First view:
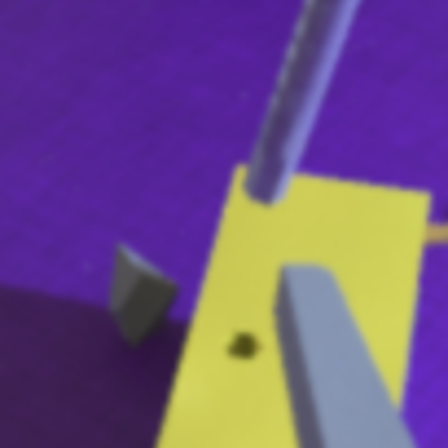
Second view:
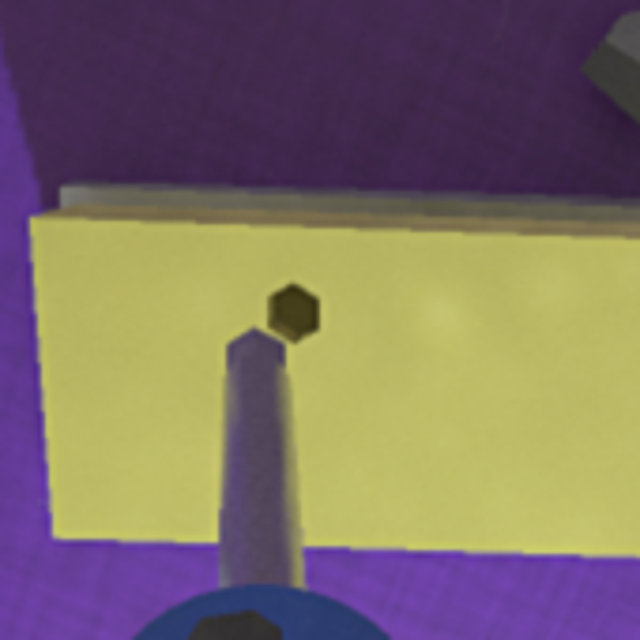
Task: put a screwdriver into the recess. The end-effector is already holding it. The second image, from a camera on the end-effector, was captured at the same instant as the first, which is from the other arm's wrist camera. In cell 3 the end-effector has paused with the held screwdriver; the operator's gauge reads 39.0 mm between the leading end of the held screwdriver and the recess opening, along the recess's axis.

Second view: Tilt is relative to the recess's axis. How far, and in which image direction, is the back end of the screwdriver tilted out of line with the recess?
6° to the right
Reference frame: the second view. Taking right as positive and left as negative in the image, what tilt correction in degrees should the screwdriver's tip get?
6°
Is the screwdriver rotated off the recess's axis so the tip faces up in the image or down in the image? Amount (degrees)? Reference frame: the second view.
11° up
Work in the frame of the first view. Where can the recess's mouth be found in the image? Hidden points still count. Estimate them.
[242, 345]
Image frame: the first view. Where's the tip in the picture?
[261, 194]
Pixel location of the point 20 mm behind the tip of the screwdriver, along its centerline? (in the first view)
[296, 98]
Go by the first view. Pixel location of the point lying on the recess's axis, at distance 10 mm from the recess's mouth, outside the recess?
[246, 309]
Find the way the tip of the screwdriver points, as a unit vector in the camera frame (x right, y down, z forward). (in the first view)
[-0.16, 0.70, 0.70]
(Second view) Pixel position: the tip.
[256, 359]
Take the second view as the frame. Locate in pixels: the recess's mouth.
[293, 313]
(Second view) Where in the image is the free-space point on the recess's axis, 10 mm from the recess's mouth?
[286, 322]
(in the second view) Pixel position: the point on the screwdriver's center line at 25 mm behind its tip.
[258, 441]
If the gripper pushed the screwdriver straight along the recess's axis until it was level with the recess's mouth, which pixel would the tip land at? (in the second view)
[290, 318]
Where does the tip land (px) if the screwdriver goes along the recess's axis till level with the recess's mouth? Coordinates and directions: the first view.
[245, 347]
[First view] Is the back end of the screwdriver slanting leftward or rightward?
It slants rightward.
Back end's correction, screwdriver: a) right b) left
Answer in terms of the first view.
b
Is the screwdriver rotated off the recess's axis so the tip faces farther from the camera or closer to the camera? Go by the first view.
Closer
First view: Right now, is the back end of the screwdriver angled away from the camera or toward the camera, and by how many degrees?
Away from the camera, 5 degrees
